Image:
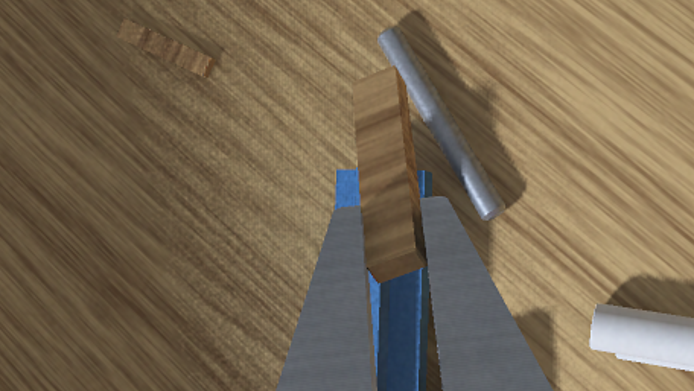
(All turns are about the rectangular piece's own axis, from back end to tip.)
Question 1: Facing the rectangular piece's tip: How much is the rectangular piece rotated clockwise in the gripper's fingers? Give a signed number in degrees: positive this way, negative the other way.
19.6
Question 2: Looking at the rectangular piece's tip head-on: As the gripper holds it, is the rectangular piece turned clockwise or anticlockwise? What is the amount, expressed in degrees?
19.6 degrees clockwise
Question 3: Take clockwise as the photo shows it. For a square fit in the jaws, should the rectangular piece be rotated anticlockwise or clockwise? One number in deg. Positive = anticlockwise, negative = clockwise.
-19.6
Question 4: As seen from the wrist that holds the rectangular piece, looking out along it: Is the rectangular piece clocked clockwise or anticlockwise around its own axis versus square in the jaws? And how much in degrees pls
19.6 degrees anticlockwise
